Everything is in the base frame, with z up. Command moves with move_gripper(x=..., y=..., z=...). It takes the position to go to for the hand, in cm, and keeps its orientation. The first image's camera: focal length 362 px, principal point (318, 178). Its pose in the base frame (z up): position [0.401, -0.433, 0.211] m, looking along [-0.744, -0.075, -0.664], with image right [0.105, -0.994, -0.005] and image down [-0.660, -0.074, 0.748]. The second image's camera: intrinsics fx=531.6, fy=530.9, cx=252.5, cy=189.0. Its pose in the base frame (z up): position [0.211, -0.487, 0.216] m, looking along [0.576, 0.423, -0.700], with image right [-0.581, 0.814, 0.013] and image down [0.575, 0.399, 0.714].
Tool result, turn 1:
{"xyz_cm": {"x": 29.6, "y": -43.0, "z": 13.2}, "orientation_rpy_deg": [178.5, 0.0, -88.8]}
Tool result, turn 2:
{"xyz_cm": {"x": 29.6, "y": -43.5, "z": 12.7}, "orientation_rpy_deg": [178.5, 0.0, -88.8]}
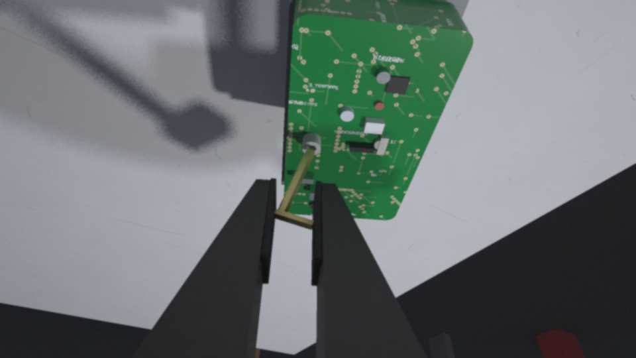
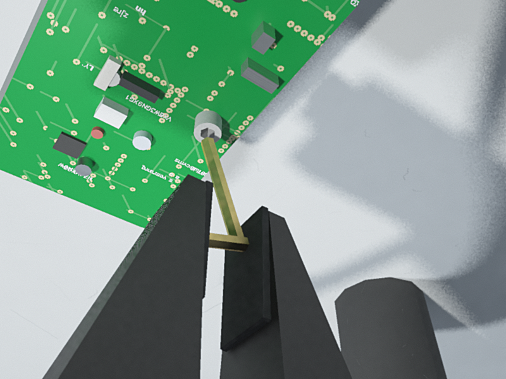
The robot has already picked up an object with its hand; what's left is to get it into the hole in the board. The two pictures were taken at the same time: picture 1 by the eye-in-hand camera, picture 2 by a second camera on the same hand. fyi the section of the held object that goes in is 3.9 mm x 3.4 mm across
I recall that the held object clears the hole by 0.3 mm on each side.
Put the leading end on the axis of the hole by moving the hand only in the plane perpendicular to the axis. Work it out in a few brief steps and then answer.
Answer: Now at {"x": 29.6, "y": -43.5, "z": 12.7}
Move by {"x": -0.1, "y": 0.0, "z": 0.0}
x: 29.6 - 0.1 = 29.5
y: -43.5 + 0.0 = -43.5
z: 12.7 + 0.0 = 12.7
Answer: move_gripper(x=29.5, y=-43.5, z=12.7)
